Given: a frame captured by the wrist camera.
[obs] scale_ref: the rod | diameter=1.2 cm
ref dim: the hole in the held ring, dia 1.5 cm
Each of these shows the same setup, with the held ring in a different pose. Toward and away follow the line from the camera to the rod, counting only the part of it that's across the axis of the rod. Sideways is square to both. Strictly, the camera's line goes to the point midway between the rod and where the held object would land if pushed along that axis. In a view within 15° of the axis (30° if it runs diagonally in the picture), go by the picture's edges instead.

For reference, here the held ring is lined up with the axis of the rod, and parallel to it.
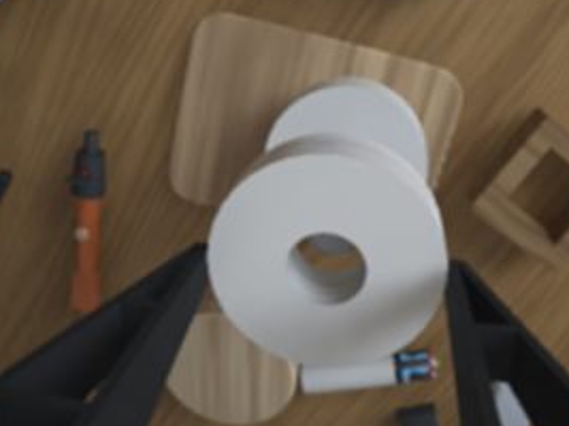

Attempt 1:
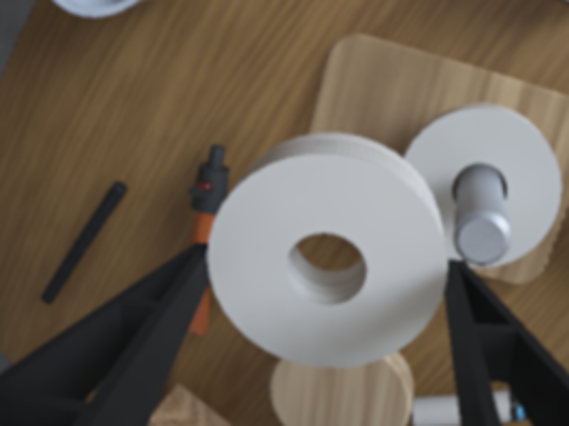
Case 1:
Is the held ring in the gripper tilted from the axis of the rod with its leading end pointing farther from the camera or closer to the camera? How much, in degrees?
Closer, 4°
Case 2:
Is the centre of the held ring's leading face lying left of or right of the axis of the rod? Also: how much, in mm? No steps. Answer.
Left, 29.0 mm
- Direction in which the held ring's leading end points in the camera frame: [0.00, -0.32, 0.95]

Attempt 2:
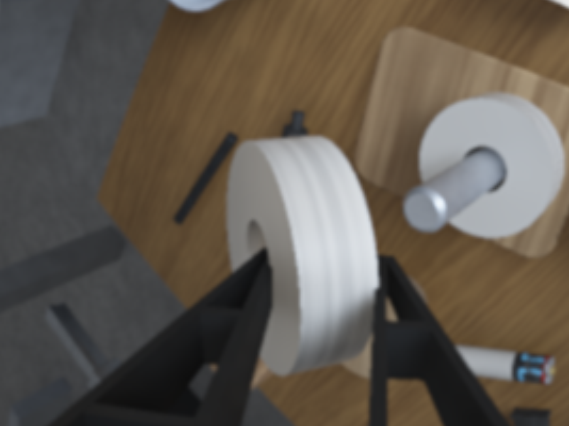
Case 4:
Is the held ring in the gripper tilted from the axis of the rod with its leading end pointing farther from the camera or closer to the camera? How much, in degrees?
Closer, 25°
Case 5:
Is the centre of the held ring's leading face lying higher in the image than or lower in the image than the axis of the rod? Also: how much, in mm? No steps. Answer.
Higher, 4.3 mm
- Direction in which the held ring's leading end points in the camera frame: [0.87, -0.09, 0.48]

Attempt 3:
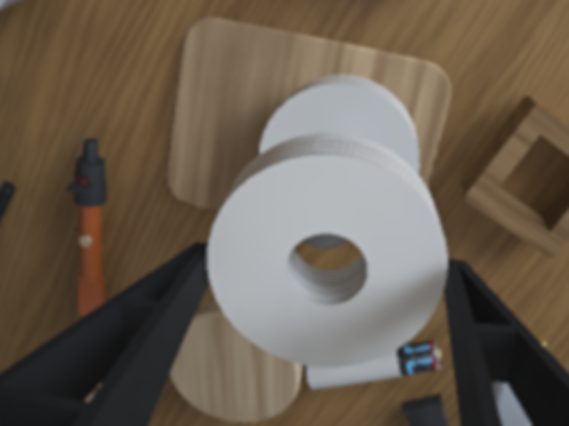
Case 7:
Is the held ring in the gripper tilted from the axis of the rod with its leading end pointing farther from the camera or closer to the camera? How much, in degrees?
0°
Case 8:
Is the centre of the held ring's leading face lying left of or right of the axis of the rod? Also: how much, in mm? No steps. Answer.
Right, 1.5 mm
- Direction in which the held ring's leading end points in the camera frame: [-0.06, -0.34, 0.94]

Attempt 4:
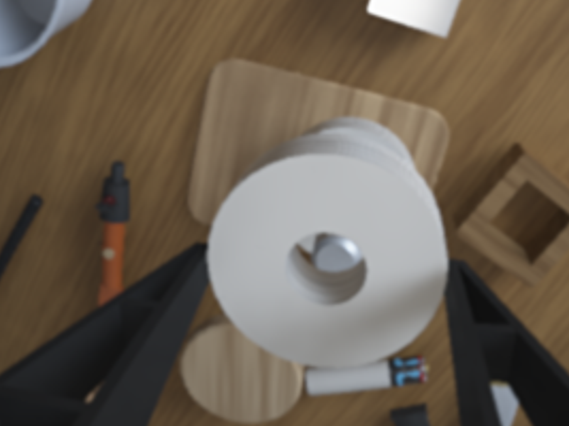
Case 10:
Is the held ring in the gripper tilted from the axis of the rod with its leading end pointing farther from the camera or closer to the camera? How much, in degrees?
0°
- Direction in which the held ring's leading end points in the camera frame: [0.00, -0.32, 0.95]

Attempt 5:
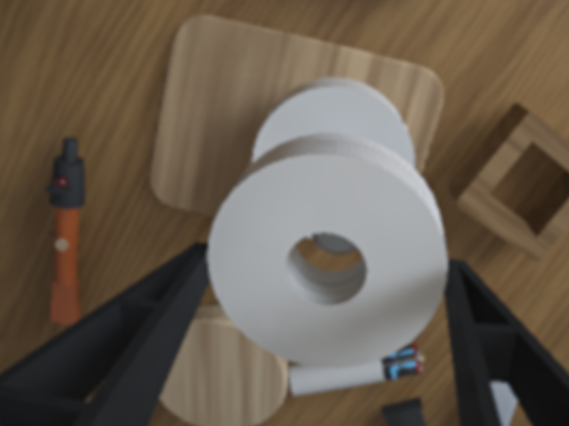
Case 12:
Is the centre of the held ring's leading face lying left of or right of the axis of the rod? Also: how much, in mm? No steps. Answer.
Left, 1.6 mm
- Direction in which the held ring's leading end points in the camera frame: [0.00, -0.32, 0.95]
